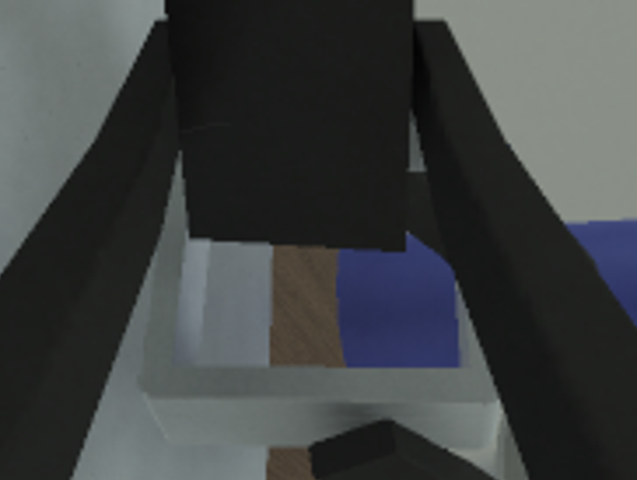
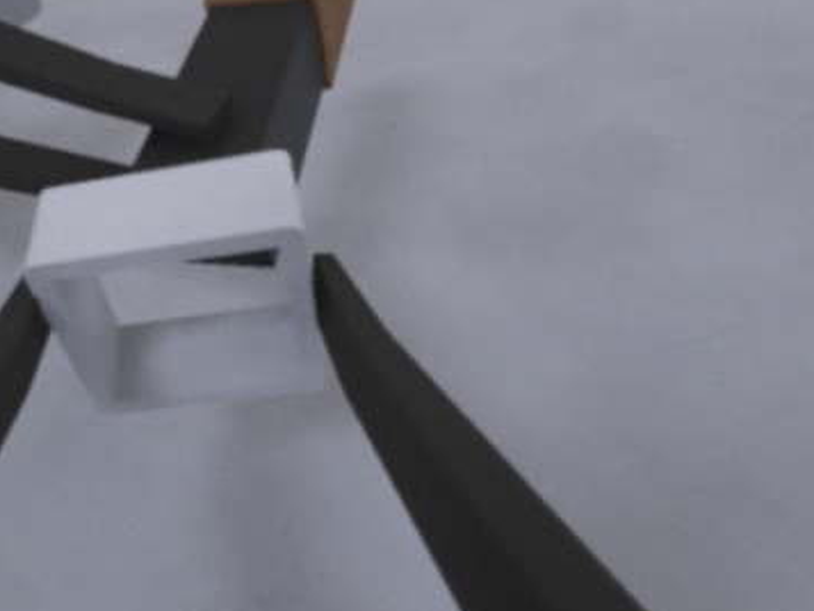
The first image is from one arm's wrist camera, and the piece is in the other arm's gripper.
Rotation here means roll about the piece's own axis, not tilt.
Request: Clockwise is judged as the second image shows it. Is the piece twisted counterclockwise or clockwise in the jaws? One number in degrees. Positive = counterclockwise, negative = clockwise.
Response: 12
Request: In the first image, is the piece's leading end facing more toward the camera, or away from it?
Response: toward
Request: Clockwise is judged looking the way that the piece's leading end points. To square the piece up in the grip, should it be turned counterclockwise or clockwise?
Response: clockwise
